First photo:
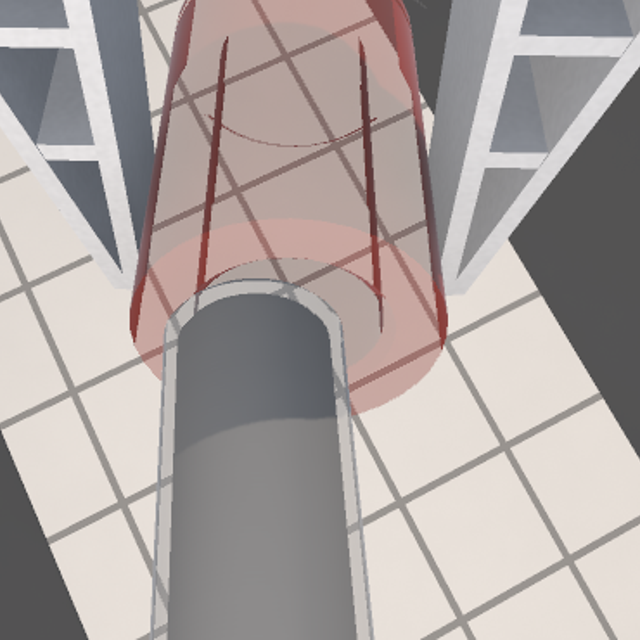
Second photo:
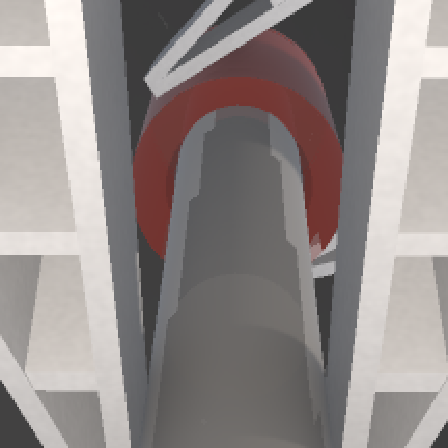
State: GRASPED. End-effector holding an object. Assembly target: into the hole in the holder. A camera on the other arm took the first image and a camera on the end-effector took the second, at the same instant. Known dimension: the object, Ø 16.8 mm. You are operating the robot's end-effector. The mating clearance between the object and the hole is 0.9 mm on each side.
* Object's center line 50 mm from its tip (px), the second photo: (237, 320)
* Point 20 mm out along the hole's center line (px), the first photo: (284, 519)
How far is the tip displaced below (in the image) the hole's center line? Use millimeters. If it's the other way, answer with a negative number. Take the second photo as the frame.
-3.9
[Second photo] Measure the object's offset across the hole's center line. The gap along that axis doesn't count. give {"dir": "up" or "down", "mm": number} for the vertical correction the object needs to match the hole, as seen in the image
{"dir": "down", "mm": 3.9}
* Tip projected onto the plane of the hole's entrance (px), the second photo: (239, 160)
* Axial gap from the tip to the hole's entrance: 1.5 mm
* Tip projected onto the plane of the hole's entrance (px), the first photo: (254, 317)
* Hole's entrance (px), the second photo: (238, 188)
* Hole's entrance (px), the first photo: (288, 332)
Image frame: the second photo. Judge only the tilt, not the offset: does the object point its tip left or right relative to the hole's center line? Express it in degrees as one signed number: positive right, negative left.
+0.2
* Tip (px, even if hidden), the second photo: (239, 163)
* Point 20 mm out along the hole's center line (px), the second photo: (238, 231)
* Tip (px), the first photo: (253, 329)
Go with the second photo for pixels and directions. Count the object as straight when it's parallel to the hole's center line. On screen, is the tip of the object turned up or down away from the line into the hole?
up
